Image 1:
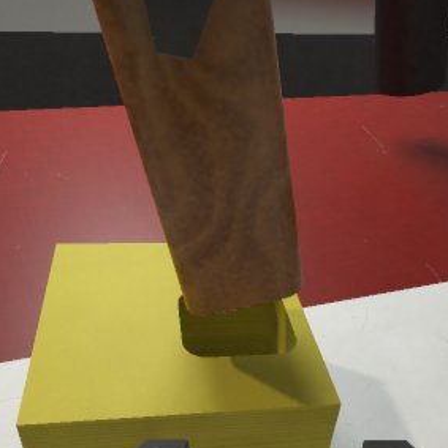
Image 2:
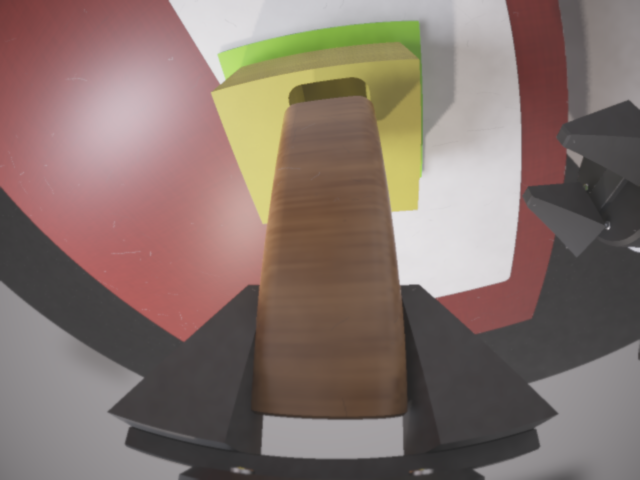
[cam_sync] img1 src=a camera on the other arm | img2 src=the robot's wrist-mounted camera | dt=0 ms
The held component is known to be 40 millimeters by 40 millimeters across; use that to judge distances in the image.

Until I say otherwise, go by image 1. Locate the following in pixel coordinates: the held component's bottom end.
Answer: (240, 275)
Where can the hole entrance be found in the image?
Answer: (235, 320)
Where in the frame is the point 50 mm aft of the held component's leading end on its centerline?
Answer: (210, 132)
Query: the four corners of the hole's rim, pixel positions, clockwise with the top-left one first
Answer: (176, 290), (278, 288), (301, 352), (183, 358)
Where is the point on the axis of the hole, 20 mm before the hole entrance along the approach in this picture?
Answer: (238, 274)
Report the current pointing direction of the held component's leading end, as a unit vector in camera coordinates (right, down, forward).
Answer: [0.16, 0.72, 0.67]
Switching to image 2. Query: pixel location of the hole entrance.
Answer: (332, 117)
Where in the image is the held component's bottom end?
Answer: (332, 132)
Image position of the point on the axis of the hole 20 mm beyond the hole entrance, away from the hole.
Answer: (331, 133)
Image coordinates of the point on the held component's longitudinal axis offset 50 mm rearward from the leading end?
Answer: (333, 222)
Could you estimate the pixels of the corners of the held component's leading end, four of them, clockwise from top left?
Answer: (282, 106), (371, 95), (374, 157), (301, 164)
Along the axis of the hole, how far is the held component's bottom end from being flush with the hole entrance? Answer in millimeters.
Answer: 20 mm
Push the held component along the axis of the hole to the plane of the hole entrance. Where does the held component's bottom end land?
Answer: (333, 116)
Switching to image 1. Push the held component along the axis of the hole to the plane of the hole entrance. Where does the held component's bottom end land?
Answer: (236, 321)
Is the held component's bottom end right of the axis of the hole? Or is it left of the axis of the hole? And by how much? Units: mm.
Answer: Right, 1 mm
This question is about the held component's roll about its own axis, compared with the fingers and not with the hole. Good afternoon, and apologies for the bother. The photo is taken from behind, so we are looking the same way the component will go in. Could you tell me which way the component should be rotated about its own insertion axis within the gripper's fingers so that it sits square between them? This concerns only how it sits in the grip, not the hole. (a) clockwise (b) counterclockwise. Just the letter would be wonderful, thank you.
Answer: a
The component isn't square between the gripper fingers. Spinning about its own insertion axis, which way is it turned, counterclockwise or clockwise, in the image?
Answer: counterclockwise
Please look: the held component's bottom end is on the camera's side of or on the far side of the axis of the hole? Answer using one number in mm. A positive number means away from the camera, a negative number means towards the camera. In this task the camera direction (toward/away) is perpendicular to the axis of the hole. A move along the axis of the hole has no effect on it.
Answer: -1
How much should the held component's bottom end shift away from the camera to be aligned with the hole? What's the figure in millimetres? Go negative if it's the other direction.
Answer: 1
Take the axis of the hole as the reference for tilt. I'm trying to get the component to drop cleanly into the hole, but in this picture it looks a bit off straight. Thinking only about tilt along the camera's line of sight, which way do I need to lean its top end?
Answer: Away from the camera
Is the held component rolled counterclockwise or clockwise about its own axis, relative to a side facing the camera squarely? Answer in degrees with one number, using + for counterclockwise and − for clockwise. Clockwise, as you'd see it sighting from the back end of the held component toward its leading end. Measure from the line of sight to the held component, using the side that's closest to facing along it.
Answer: 1
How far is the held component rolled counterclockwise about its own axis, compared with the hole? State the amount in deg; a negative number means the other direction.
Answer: -1
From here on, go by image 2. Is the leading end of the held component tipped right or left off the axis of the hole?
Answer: Left
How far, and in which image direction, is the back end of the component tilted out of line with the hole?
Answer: 3° to the right
